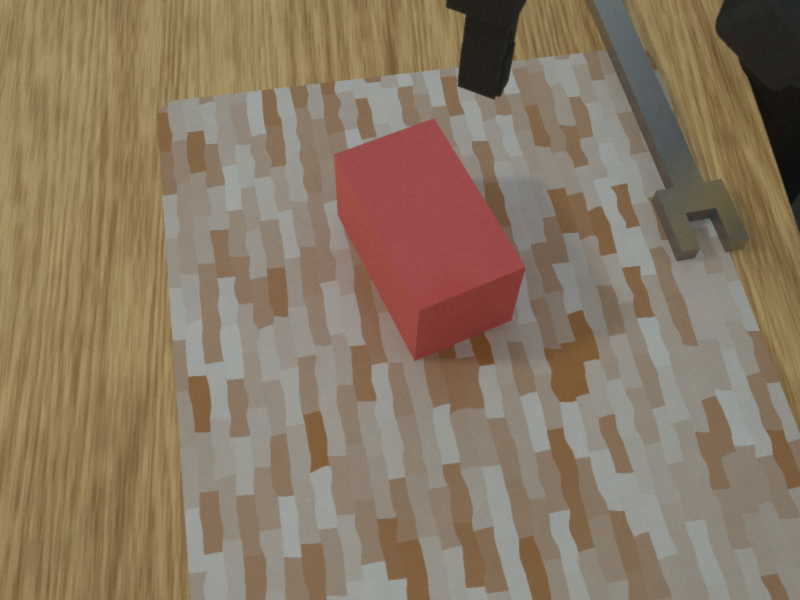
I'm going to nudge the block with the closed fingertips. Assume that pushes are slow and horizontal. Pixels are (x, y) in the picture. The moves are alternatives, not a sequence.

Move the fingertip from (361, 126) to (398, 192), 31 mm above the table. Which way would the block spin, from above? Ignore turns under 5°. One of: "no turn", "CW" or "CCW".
no turn

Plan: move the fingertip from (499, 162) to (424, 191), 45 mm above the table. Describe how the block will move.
It slides, and turns counterclockwise by about 25° (seen from above).

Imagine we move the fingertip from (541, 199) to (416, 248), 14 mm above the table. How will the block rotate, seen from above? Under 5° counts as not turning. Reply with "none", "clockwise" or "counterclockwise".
counterclockwise
